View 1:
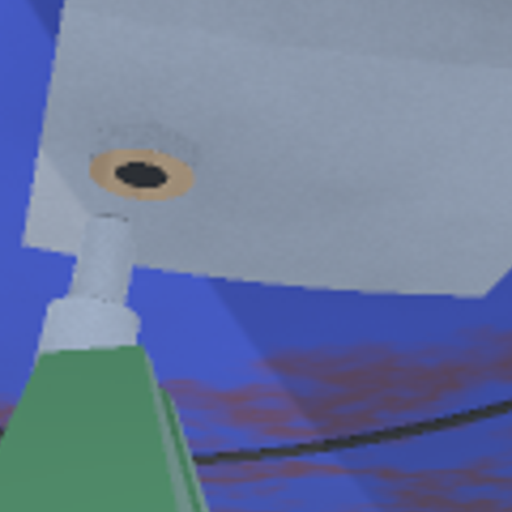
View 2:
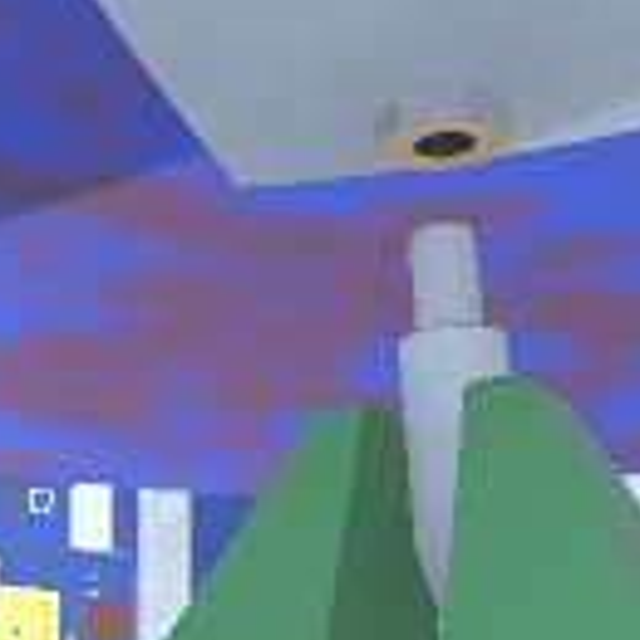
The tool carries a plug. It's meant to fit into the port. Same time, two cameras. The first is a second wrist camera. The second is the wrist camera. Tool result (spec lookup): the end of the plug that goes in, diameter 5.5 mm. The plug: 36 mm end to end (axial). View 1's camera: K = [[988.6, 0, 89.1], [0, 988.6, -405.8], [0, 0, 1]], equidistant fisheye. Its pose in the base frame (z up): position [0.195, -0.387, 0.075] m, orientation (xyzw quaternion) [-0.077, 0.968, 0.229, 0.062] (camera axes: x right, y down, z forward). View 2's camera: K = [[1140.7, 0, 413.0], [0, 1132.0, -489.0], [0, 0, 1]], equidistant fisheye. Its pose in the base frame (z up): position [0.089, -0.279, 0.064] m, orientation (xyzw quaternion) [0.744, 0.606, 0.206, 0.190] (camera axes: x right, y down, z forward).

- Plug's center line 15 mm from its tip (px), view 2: (456, 382)
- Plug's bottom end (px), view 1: (112, 223)
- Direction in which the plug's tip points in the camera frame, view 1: [0.17, -0.42, 0.89]
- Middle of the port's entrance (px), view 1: (141, 175)
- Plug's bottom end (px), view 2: (440, 227)

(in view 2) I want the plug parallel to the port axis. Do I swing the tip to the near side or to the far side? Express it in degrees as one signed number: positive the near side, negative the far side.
-1

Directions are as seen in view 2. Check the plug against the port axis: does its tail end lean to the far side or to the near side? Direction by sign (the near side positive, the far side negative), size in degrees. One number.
-1
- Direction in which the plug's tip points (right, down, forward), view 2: [-0.07, -0.55, 0.83]
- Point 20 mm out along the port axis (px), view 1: (115, 338)
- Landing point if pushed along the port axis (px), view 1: (122, 165)
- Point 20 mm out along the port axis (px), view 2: (467, 347)

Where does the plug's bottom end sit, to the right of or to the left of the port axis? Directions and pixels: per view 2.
Left

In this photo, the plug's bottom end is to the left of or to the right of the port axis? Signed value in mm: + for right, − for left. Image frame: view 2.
-1.2
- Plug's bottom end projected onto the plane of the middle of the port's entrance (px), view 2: (433, 157)
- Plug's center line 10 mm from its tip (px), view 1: (95, 306)
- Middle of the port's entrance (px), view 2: (445, 144)
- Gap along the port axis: 7.4 mm

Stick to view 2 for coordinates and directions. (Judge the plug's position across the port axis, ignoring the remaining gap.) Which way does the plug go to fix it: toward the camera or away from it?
Toward the camera, 2.5 mm.

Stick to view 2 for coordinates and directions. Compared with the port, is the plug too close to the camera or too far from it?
Too far
